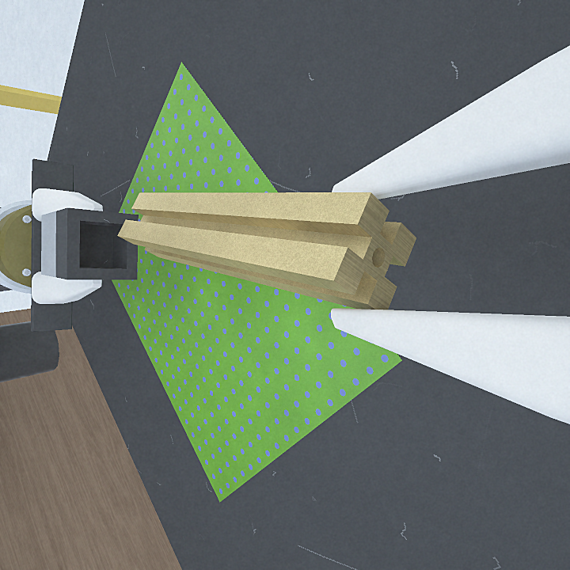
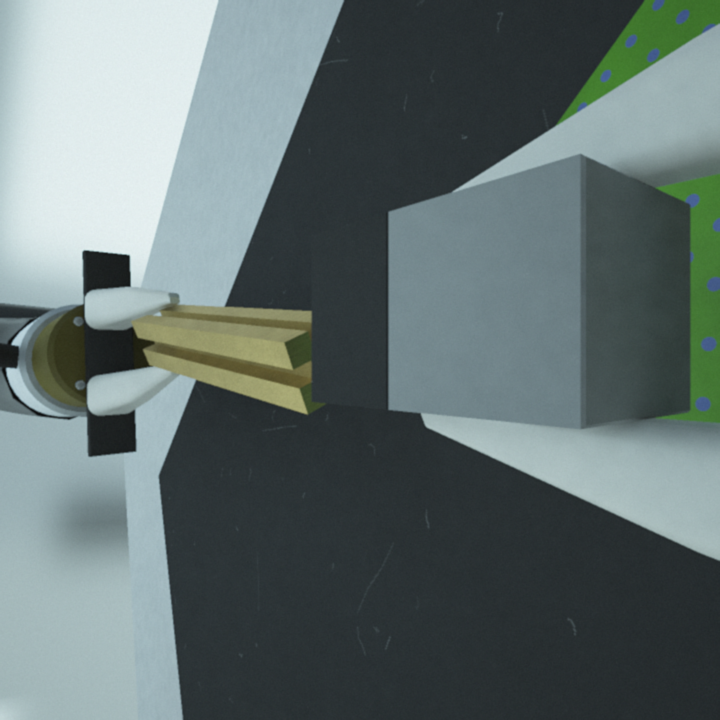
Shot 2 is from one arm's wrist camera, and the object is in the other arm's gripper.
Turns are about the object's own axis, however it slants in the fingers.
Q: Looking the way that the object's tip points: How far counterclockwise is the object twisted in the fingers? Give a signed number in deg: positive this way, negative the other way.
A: -23

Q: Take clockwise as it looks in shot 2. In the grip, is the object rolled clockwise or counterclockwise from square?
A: counterclockwise

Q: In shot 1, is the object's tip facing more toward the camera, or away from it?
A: away

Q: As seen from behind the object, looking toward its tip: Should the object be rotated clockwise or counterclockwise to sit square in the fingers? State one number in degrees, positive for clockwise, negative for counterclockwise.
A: -23
